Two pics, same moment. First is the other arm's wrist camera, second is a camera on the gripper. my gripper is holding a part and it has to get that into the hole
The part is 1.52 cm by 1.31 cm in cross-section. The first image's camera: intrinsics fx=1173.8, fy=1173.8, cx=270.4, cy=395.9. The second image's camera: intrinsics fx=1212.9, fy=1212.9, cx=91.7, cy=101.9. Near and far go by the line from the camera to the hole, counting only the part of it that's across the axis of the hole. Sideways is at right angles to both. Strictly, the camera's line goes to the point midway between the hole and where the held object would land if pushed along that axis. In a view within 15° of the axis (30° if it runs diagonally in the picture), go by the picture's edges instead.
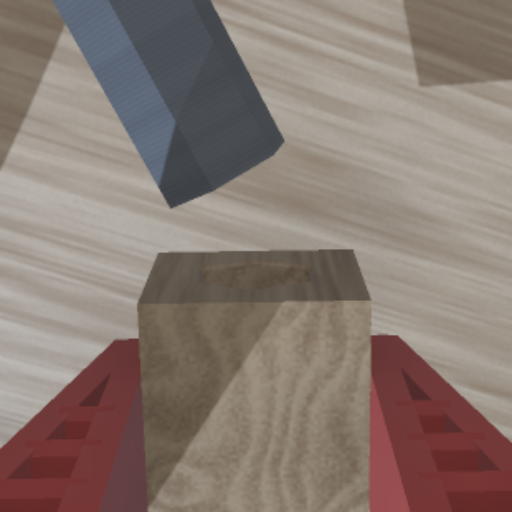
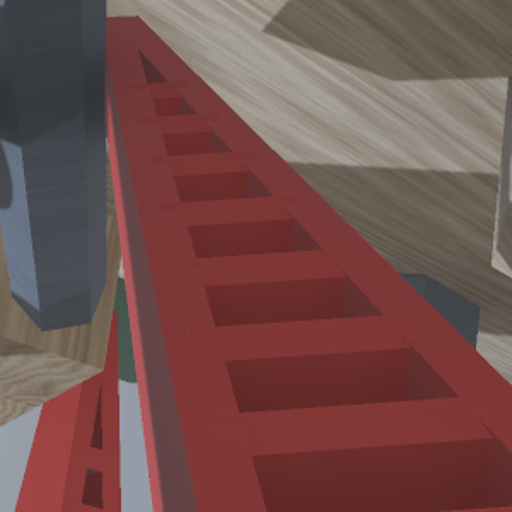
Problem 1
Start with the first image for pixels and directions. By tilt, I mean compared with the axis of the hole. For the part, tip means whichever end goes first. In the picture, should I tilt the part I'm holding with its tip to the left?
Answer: Yes
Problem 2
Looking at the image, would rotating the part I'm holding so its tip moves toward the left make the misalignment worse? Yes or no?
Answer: No
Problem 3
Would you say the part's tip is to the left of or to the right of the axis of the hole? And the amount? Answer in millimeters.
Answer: 2.8 mm left
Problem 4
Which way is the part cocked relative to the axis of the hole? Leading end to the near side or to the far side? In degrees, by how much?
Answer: 1° to the near side
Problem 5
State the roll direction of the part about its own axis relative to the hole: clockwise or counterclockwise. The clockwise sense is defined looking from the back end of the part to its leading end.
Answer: clockwise
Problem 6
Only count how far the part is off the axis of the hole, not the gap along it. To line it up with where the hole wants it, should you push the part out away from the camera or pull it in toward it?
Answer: Push out
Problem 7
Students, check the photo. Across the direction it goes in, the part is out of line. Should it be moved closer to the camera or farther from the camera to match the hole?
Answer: Farther
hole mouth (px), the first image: (255, 274)
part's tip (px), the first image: (228, 174)
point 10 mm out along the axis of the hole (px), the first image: (253, 191)
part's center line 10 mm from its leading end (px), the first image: (183, 93)
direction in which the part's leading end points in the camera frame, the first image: [0.48, 0.84, 0.28]
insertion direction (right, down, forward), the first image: [0.02, 0.95, 0.32]
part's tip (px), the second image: (59, 289)
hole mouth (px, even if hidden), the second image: (49, 269)
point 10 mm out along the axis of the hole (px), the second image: (74, 250)
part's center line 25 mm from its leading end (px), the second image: (53, 214)
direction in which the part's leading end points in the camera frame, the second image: [0.01, 0.55, 0.84]
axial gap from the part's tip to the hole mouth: 13.3 mm
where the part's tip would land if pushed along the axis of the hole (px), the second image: (25, 313)
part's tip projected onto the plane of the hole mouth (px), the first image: (231, 291)
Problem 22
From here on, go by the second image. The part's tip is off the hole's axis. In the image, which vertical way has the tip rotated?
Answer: Down
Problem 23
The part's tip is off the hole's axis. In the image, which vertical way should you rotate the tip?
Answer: Up
